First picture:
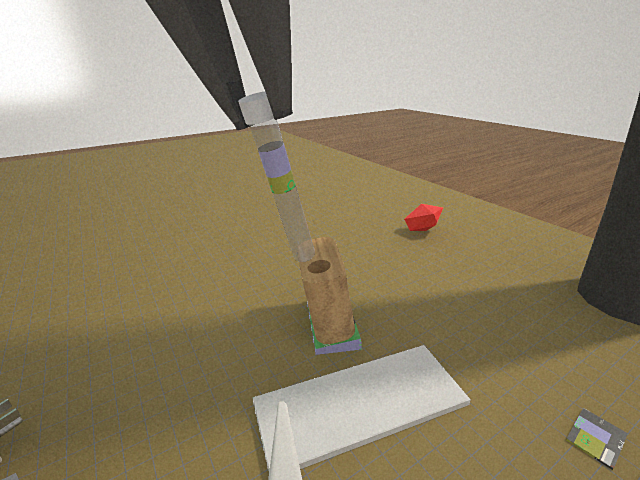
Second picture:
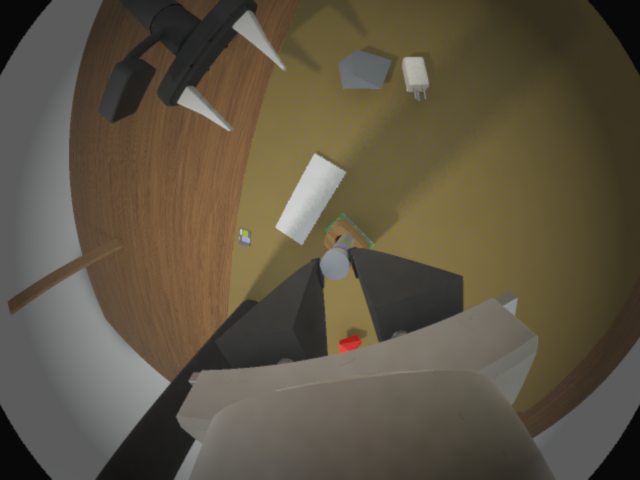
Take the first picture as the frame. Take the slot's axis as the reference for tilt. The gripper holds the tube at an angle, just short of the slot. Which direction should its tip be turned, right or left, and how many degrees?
Left, 4 degrees

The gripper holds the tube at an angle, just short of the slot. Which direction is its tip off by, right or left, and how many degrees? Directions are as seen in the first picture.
Right, 4 degrees

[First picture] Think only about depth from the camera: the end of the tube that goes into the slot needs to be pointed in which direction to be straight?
Toward the camera

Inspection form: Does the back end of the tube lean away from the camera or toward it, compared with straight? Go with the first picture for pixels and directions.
The back end leans 6° toward the camera.

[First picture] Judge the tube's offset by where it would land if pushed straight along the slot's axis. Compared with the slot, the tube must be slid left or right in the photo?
Right
